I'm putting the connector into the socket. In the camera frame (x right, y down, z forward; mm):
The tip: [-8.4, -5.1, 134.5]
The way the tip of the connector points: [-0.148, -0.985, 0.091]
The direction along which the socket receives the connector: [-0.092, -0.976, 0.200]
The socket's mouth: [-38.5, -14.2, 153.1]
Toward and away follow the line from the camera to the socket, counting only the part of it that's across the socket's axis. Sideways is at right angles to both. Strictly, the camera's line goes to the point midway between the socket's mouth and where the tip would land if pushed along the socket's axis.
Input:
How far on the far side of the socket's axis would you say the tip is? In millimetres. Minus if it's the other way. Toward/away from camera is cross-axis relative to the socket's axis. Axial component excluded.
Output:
-20.4
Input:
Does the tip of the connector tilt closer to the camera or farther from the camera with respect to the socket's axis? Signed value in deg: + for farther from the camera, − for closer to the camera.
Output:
-5.7
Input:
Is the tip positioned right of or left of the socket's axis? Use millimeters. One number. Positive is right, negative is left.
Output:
26.2
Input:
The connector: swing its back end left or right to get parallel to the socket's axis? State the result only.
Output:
Left
